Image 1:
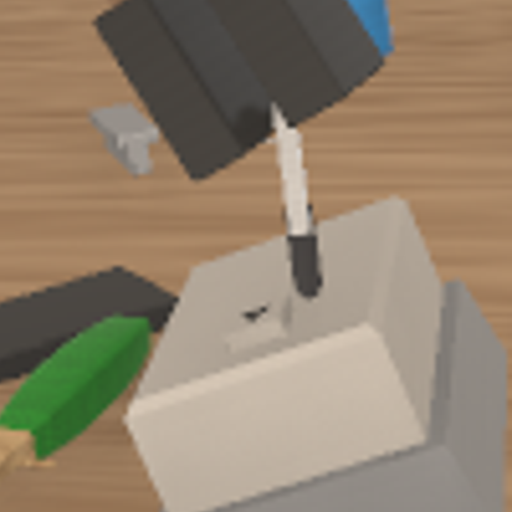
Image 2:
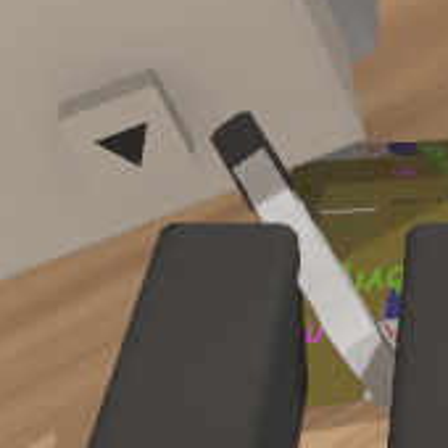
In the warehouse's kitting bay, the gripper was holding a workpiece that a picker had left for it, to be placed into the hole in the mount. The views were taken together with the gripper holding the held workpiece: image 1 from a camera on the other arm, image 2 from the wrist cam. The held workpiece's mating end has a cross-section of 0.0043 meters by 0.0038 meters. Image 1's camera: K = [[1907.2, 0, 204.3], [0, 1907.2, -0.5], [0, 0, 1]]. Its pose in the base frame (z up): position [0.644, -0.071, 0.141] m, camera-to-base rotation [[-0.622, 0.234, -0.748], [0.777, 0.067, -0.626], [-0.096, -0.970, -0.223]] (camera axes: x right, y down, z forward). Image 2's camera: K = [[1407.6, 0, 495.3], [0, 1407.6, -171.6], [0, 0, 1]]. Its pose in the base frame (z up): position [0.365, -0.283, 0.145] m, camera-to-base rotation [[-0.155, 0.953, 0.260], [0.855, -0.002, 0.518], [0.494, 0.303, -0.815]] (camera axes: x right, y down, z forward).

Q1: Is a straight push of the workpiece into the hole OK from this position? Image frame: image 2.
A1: Not yet. Tilt the workpiece's back end 14 degrees left and 7 degrees away from the camera, pivoting on its tip. Roll it 7 degrees clockwise, as seen from its back end. Shift the workpiece 9.6 mm left and 1.5 mm away from the camera. Then slide it straight in.
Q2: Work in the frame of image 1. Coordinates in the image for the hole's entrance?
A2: [255, 314]
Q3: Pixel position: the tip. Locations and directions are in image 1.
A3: [309, 297]
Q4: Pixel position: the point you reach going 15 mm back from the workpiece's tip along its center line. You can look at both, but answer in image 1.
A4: [296, 202]
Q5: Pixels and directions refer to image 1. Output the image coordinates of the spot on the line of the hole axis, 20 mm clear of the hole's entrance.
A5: [203, 197]
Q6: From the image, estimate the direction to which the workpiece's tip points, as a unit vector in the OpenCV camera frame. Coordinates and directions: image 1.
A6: [0.14, 0.97, 0.19]
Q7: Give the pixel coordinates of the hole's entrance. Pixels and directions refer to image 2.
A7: [127, 143]
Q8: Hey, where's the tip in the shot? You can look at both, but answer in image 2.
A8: [231, 126]
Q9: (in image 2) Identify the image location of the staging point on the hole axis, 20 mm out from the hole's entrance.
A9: [124, 297]
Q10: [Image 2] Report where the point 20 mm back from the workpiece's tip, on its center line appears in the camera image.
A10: [301, 241]
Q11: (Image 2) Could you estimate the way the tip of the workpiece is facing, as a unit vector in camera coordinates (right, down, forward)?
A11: [-0.45, -0.30, 0.84]
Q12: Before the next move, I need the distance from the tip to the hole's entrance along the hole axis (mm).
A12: 0.5
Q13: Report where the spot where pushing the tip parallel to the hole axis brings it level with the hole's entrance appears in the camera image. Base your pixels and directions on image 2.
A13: [231, 123]
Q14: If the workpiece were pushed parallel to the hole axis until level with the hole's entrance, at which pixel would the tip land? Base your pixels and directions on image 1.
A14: [310, 299]
